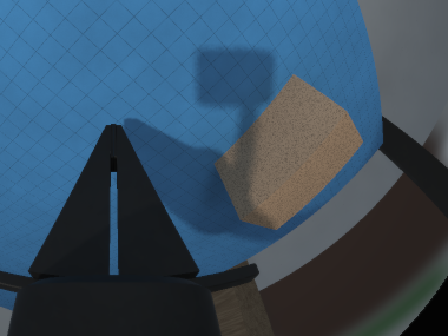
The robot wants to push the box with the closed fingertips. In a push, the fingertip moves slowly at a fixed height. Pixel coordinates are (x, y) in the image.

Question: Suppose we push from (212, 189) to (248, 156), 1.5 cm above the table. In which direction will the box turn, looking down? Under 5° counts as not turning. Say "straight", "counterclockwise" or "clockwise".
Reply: clockwise
